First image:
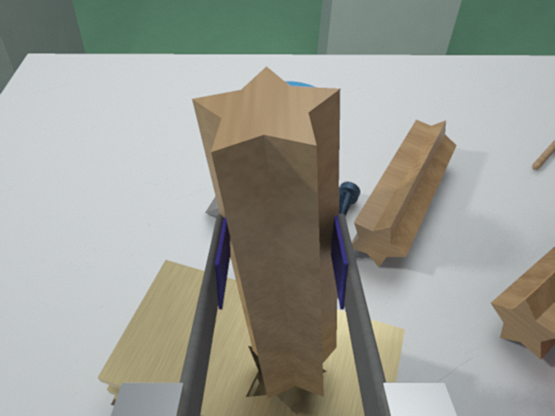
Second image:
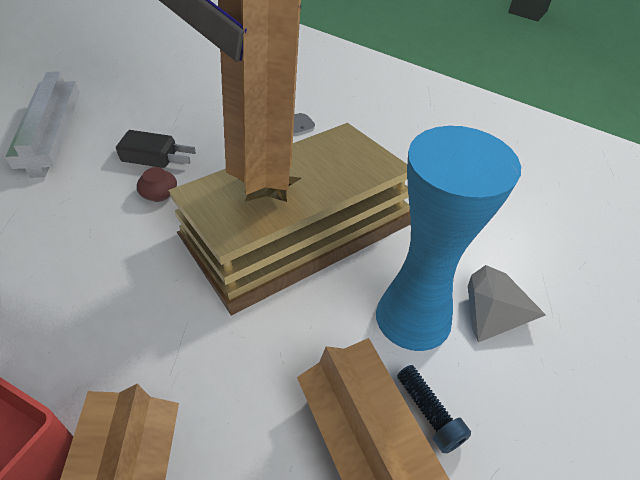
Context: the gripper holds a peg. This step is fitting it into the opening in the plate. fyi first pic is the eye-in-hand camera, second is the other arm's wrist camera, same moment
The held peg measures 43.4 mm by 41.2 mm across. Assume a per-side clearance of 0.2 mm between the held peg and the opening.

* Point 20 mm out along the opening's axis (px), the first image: (282, 355)
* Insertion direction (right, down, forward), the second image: [0.02, 0.73, 0.68]
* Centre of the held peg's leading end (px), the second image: (261, 175)
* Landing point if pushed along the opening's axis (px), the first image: (294, 369)
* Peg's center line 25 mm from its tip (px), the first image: (291, 336)
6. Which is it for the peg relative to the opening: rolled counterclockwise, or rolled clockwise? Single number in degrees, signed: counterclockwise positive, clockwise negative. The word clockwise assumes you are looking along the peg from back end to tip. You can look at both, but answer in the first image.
18
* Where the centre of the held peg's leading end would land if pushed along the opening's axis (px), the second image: (263, 189)
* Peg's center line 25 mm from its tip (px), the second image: (261, 142)
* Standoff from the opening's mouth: 10.7 mm
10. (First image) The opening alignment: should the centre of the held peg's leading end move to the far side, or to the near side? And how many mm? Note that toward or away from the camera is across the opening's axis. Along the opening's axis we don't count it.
0.8 mm to the near side
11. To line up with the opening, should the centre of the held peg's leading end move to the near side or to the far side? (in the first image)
Near side
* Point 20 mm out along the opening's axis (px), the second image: (265, 159)
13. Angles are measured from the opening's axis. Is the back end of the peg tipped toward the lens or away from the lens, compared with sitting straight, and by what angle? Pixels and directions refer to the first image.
Away from the lens, 4°
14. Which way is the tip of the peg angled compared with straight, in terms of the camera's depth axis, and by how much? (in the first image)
Toward the camera, 4°
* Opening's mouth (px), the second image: (268, 184)
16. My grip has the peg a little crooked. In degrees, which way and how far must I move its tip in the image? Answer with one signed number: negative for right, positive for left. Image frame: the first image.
5°
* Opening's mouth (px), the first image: (282, 370)
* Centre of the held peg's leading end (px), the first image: (294, 361)
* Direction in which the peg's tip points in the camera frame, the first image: [0.08, 0.70, 0.71]
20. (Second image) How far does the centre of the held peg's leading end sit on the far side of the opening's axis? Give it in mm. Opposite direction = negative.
-4.6
